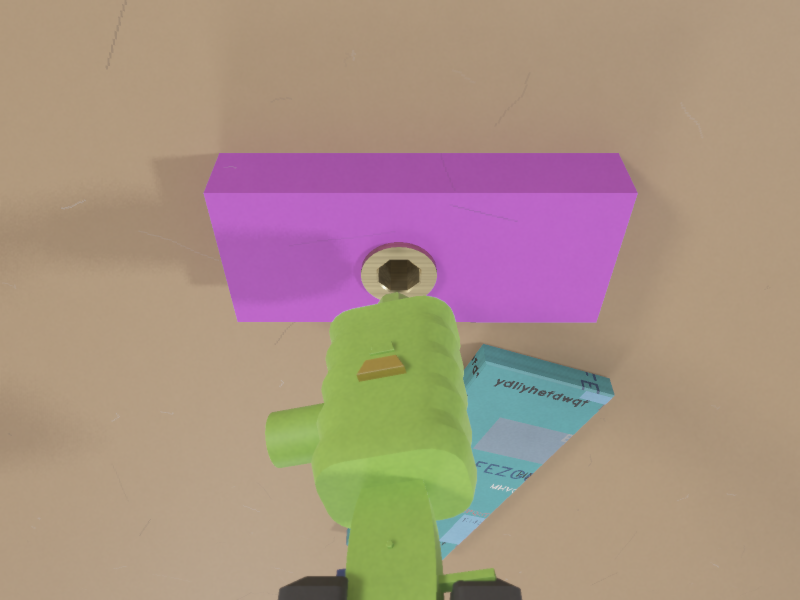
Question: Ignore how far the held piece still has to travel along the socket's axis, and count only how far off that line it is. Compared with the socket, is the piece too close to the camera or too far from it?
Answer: Too close
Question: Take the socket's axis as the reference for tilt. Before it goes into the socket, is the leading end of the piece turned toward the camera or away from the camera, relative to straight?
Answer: away
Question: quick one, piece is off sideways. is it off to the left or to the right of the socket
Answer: to the left
